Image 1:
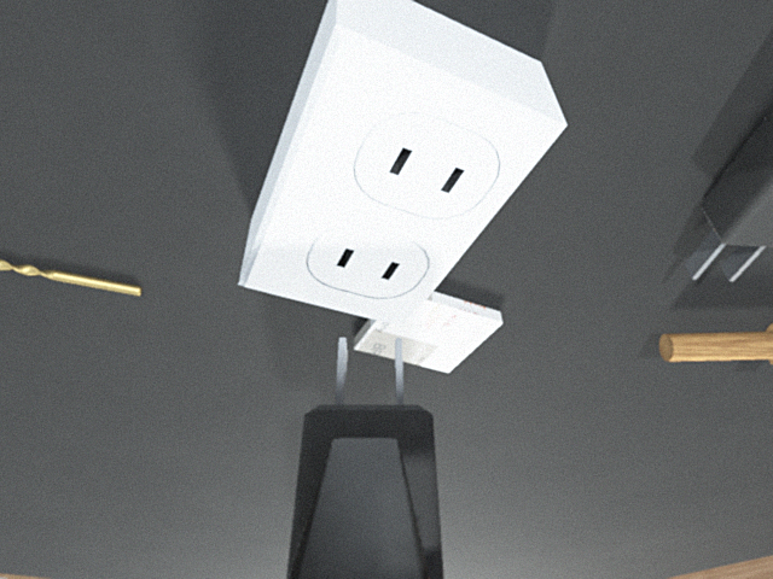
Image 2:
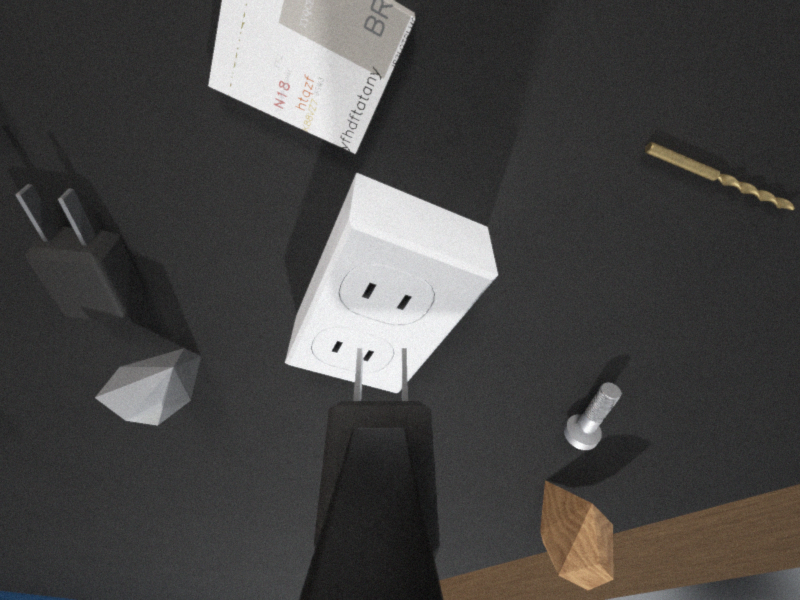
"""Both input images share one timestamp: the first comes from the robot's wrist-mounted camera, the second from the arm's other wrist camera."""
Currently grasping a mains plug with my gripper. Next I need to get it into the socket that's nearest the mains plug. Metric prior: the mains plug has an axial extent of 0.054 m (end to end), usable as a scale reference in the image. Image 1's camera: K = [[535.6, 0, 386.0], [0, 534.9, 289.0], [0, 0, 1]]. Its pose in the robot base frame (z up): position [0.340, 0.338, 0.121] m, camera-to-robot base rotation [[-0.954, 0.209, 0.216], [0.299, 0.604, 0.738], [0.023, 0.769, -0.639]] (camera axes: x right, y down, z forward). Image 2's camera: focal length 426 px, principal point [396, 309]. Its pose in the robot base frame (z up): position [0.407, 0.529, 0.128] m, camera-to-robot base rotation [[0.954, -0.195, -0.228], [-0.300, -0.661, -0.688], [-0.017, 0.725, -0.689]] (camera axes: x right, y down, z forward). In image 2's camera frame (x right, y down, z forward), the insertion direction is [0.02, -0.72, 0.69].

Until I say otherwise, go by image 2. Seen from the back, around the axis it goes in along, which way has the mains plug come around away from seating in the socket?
Counterclockwise
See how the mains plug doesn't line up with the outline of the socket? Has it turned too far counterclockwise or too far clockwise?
counterclockwise
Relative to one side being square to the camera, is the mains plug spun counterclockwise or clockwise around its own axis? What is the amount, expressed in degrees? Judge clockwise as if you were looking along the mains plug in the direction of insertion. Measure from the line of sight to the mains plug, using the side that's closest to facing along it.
Counterclockwise, 2°
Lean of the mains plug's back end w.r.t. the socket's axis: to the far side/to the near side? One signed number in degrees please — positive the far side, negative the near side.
2
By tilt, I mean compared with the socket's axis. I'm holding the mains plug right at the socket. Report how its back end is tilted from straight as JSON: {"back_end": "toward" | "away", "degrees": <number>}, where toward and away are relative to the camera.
{"back_end": "away", "degrees": 2}
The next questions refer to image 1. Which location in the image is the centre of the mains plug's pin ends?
[370, 345]
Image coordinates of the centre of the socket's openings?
[368, 264]
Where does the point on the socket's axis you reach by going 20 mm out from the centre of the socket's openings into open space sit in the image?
[368, 327]
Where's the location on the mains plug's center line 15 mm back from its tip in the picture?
[369, 402]
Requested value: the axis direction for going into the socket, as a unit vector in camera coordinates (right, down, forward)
[-0.02, -0.77, 0.64]
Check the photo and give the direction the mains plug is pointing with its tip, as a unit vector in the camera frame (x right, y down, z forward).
[0.00, -0.75, 0.66]
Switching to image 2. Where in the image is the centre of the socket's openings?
[386, 296]
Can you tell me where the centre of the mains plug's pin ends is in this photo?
[382, 353]
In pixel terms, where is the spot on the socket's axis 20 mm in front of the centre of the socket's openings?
[384, 343]
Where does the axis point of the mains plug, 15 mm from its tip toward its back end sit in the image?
[381, 399]
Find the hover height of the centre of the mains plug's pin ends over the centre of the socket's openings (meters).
0.024 m
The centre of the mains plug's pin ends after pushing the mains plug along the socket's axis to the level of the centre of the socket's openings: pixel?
[385, 294]
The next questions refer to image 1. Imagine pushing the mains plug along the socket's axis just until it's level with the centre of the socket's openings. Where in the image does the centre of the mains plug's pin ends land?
[370, 267]
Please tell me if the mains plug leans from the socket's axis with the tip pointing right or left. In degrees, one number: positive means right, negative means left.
1
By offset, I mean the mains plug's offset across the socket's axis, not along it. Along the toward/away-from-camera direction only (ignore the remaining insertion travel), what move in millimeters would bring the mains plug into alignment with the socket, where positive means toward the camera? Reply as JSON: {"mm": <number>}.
{"mm": 1}
